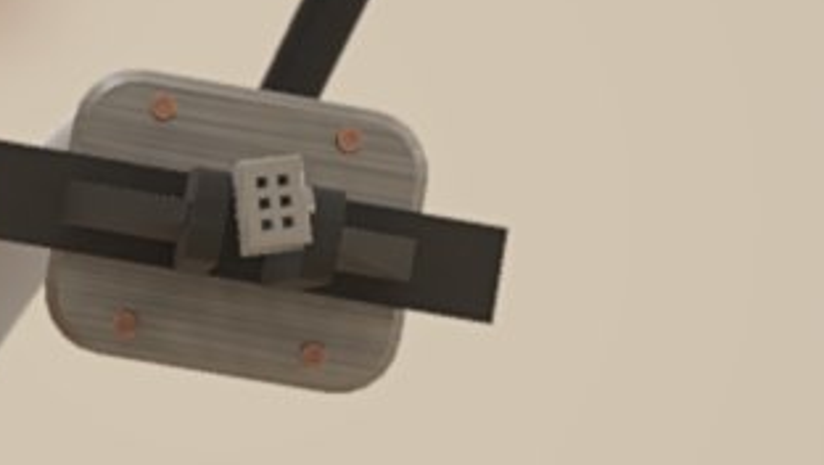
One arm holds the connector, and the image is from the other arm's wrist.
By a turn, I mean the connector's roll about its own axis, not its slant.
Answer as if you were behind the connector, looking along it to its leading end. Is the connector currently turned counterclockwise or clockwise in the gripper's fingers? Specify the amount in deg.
17° clockwise
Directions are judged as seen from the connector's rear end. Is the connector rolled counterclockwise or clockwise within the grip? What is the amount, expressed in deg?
17° clockwise
